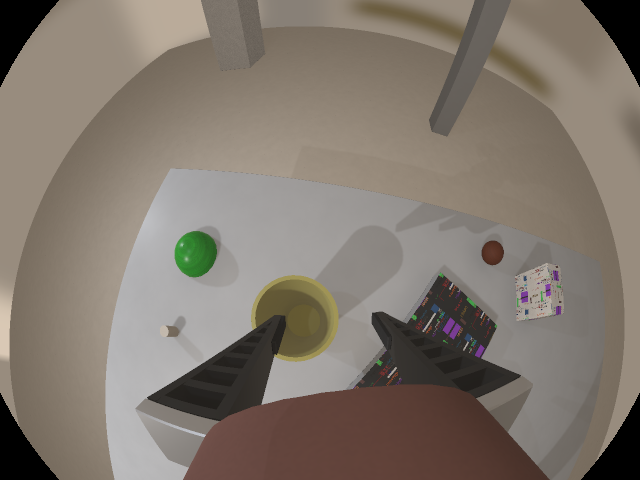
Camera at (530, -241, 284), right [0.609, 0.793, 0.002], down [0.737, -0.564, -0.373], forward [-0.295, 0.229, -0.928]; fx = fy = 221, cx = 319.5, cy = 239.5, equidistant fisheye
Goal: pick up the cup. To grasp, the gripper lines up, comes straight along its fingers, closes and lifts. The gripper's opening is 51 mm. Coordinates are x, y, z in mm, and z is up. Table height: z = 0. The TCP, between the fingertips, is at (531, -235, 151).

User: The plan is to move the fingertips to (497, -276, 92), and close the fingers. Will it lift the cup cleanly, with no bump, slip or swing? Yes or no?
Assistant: Yes

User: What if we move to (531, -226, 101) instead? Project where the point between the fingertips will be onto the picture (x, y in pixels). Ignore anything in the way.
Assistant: (335, 314)

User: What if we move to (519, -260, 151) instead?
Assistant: (283, 328)
